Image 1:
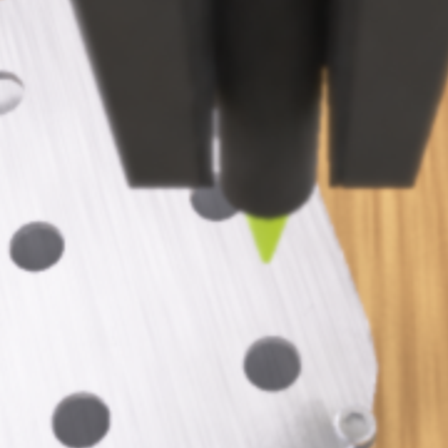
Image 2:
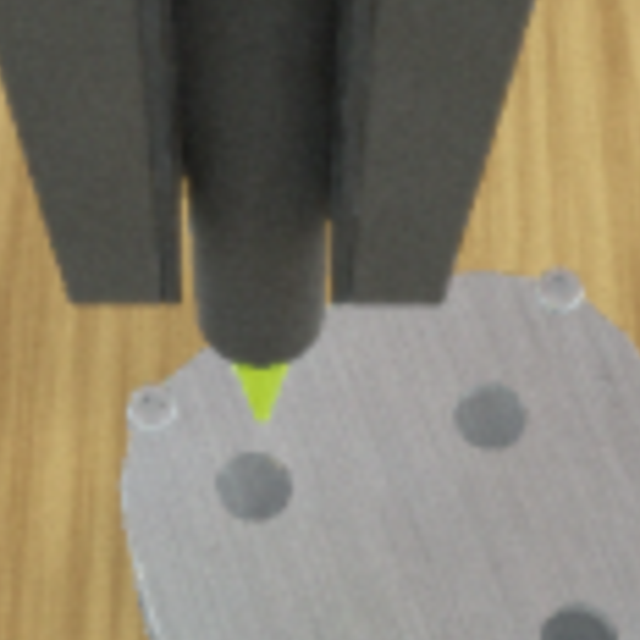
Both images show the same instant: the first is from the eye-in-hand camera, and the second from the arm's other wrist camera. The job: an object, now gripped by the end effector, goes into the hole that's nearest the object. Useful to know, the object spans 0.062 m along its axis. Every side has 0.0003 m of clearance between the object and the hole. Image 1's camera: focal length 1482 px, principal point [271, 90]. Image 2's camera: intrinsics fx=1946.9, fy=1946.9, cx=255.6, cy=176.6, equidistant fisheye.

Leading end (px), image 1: [266, 258]
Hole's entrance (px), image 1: [272, 363]
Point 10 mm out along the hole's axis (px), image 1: [272, 329]
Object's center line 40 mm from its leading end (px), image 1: [270, 36]
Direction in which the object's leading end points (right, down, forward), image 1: [-0.01, 0.52, 0.85]
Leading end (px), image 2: [262, 414]
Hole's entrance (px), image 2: [254, 486]
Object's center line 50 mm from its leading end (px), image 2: [255, 34]
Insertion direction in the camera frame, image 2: [0.00, 0.52, 0.86]
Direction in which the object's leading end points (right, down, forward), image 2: [0.01, 0.51, 0.86]
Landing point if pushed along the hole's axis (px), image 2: [262, 516]
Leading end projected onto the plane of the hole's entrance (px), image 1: [266, 339]
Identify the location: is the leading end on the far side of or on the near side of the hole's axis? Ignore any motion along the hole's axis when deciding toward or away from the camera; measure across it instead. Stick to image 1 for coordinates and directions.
Far side
